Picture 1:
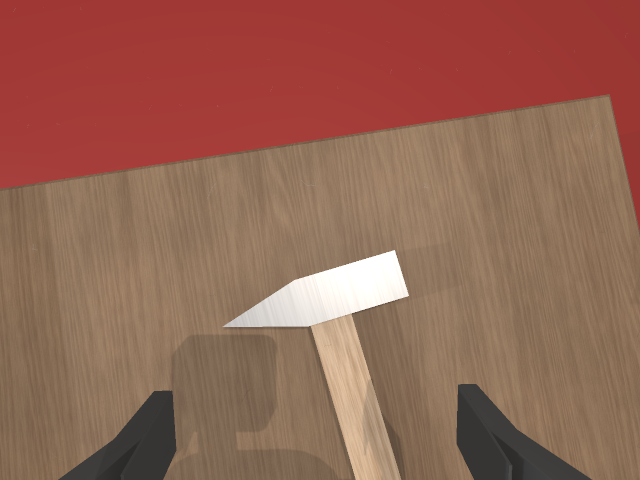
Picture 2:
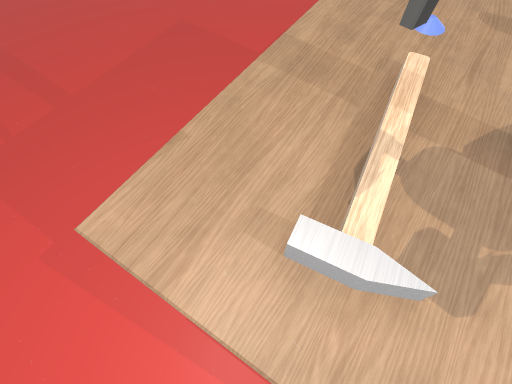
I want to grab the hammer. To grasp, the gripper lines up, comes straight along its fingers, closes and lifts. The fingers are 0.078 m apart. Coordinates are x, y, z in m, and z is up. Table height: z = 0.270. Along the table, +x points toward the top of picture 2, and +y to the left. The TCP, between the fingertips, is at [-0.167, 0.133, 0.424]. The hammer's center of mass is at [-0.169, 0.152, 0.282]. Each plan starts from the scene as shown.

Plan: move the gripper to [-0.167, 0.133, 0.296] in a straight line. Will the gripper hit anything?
No

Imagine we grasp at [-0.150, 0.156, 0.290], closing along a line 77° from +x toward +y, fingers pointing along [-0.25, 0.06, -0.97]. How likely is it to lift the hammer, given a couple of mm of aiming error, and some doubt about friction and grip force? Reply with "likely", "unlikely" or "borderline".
borderline

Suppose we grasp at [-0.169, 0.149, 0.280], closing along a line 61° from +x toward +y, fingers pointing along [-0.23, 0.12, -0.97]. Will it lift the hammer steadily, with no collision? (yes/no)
yes
